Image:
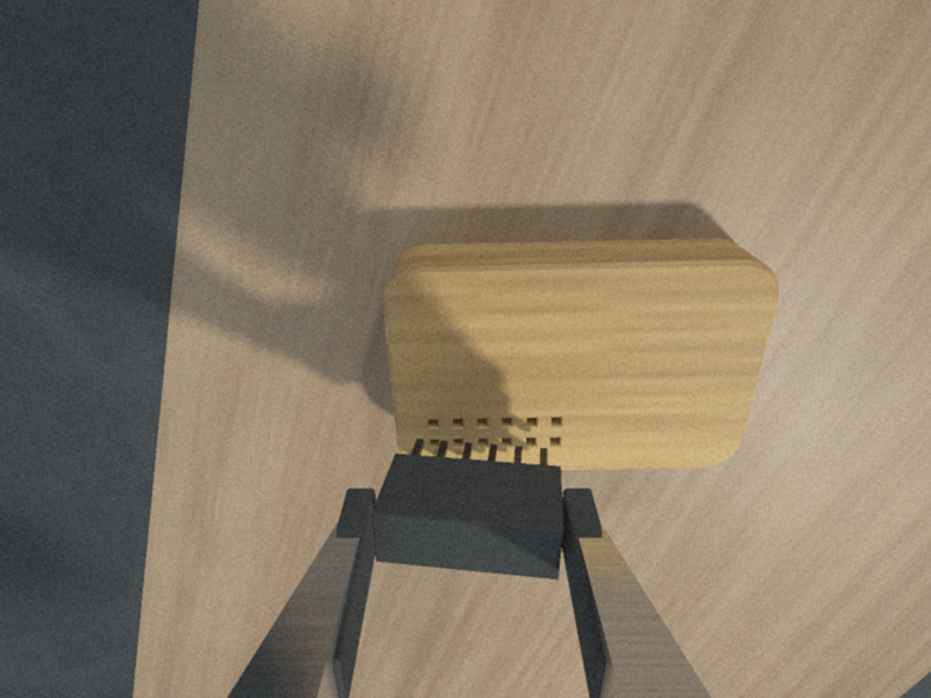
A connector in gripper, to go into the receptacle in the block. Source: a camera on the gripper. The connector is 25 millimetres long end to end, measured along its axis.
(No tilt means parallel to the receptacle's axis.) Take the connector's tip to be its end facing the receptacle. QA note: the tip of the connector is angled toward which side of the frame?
Right
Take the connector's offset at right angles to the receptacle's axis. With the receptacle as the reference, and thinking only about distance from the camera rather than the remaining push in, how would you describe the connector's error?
Further from the camera than the target
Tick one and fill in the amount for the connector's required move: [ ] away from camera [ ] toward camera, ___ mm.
Toward camera, 3.6 mm
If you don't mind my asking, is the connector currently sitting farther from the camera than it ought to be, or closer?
farther
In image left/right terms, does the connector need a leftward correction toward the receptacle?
No
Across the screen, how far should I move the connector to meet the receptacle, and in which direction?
3.0 mm to the right
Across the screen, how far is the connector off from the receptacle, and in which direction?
3.0 mm to the left
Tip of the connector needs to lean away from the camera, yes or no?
No
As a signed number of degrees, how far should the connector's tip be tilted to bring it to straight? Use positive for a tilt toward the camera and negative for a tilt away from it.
+3°
